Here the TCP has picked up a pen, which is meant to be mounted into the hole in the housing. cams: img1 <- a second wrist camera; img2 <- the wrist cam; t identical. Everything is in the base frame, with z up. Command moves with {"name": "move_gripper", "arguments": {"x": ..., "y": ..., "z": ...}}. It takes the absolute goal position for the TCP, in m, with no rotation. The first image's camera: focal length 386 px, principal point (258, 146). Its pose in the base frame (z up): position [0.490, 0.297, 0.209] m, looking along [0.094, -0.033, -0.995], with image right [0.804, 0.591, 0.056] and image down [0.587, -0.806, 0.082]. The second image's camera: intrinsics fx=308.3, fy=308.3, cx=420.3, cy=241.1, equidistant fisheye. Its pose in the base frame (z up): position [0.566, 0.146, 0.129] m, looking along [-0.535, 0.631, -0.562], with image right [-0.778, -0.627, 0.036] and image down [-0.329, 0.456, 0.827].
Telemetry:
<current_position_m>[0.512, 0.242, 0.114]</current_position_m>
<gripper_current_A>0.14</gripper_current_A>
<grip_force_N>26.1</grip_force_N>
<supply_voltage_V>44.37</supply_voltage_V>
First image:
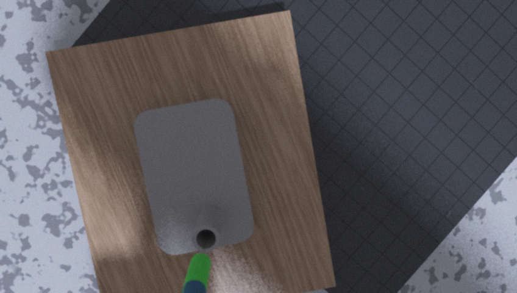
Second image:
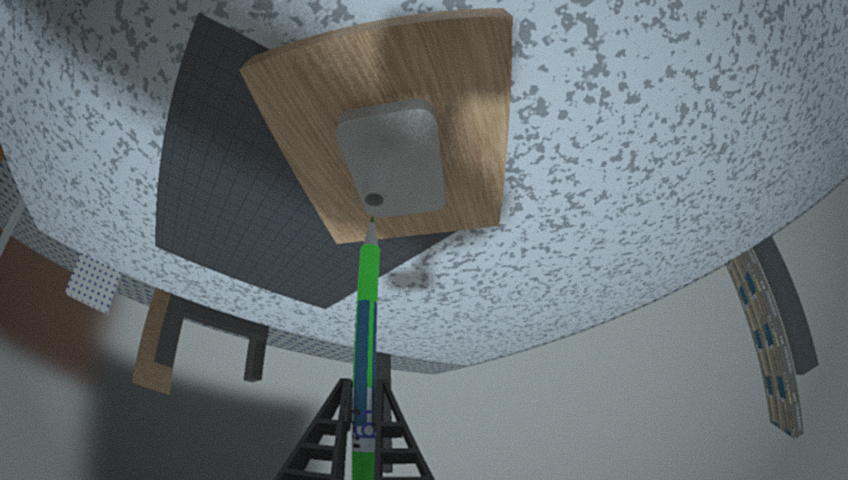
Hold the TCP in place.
{"name": "move_gripper", "arguments": {"x": 0.512, "y": 0.242, "z": 0.114}}
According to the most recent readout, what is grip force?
26.1 N
